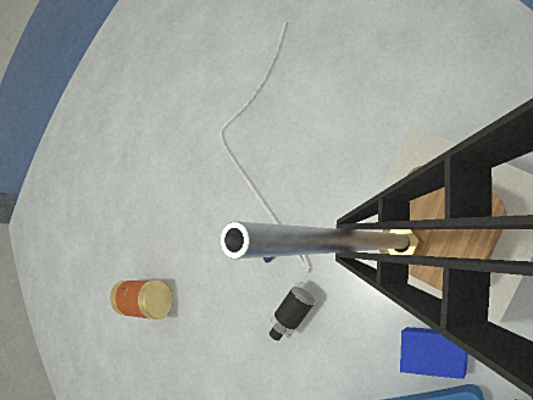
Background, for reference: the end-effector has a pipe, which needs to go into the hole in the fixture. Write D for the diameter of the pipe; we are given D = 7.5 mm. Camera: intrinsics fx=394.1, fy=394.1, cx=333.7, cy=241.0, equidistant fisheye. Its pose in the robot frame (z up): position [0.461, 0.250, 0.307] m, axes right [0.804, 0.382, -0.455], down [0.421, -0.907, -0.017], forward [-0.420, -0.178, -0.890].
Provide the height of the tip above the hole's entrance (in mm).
0.3 mm
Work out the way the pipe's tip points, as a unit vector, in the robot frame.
[-0.05, -0.01, -1.00]
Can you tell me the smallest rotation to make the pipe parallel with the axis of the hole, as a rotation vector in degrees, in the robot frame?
[0, -3, 0]
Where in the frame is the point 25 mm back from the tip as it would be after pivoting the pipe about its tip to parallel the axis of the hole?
[384, 240]
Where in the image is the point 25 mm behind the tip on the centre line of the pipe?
[387, 241]
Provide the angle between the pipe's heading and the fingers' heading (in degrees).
56°
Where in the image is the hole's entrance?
[400, 243]
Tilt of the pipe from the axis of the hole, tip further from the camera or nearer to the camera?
further
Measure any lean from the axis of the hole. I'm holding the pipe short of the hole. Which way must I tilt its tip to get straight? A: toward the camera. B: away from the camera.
A
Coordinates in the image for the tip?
[401, 241]
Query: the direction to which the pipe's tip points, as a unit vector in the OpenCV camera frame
[0.41, 0.00, 0.91]
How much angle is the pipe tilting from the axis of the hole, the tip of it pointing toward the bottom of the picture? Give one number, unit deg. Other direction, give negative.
-1
